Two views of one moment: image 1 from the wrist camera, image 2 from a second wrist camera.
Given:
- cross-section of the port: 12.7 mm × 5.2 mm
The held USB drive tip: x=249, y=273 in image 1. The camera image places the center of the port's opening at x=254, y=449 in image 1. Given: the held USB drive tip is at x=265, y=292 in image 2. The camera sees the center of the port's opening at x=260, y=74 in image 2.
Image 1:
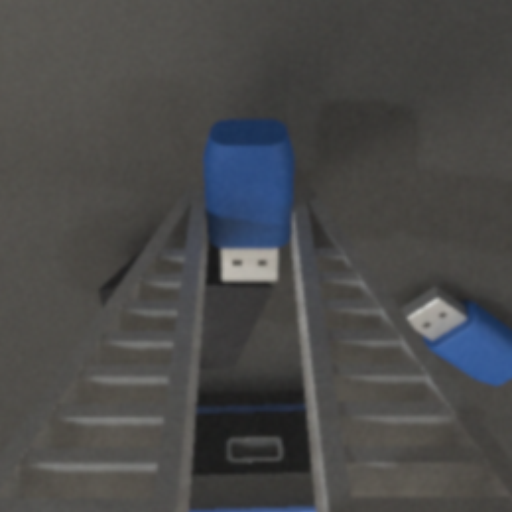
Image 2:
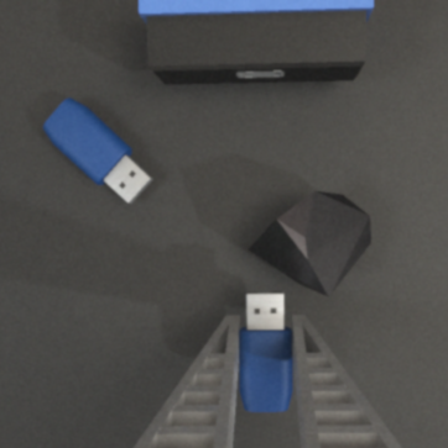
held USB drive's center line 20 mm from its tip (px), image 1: x=249, y=205
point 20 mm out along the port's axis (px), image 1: x=254, y=404
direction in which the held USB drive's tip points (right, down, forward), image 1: [0.02, 0.78, 0.63]
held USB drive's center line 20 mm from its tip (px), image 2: x=265, y=352
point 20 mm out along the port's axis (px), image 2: x=260, y=140
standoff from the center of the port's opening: 67.9 mm
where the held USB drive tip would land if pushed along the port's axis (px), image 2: x=263, y=74
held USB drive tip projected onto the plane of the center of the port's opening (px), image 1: x=251, y=449
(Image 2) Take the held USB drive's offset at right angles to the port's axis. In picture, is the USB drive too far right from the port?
Yes
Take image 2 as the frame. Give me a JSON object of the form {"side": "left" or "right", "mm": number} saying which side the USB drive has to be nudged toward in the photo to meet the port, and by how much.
{"side": "left", "mm": 0.9}
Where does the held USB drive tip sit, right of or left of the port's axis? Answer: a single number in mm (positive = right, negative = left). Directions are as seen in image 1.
-0.9
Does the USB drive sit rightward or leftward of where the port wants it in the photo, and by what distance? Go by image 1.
Leftward, 0.9 mm
